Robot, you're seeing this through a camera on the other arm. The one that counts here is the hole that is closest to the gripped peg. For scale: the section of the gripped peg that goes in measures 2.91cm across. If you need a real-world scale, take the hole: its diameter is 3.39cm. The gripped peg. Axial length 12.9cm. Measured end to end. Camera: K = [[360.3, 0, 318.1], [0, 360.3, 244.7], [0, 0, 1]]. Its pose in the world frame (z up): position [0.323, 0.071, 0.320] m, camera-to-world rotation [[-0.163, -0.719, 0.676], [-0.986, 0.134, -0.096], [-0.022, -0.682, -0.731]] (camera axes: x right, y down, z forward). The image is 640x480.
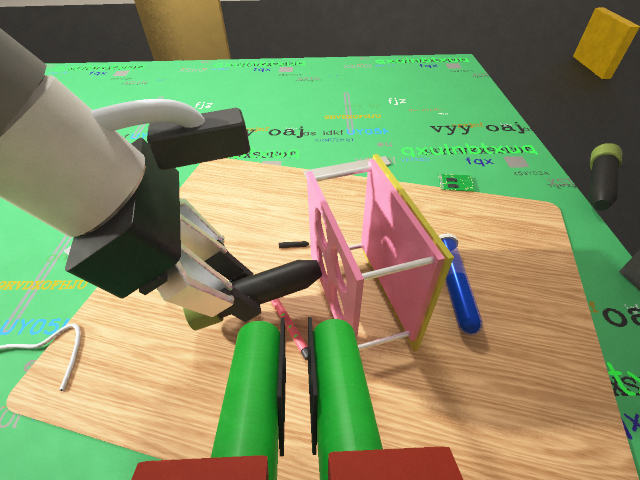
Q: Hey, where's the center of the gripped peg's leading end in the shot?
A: [319, 268]
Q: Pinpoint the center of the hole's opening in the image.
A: [321, 264]
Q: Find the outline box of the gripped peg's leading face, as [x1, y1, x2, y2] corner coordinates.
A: [316, 260, 322, 275]
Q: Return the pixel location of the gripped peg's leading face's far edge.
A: [319, 268]
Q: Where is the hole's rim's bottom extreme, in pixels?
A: [325, 281]
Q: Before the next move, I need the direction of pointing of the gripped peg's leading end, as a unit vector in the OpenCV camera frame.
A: [0.94, -0.32, 0.09]
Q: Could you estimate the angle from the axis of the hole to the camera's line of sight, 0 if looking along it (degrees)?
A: 79.9
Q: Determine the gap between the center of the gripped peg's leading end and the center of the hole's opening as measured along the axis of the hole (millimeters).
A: 2.4
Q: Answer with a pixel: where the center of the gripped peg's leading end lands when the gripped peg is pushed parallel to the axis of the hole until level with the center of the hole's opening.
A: [321, 267]
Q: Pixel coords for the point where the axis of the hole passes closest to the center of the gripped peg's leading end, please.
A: [319, 264]
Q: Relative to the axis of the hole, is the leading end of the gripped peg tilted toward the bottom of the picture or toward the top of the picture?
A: Up
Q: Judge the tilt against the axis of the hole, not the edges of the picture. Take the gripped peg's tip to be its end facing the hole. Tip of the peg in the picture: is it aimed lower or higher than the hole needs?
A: higher
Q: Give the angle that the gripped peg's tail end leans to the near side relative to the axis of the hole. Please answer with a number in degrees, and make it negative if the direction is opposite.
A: -5.7
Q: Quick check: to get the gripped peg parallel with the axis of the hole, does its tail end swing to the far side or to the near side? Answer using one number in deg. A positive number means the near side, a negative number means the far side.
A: 5.7
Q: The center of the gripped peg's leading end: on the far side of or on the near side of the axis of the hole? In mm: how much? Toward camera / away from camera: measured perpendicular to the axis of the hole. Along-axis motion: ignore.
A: Can't tell exactly from this view: somewhere between 10.0 mm to the near side and 13.0 mm to the far side. I'd look again from closer, or from another side.
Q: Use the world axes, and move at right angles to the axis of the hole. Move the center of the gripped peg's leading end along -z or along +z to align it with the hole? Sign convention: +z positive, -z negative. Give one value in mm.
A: 4.5
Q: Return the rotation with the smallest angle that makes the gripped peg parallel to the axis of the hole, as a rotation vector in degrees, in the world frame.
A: [8, 1, -1]
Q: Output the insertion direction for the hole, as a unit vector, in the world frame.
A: [0.12, -0.99, 0.00]
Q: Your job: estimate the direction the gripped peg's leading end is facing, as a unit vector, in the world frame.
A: [0.13, -0.98, 0.13]
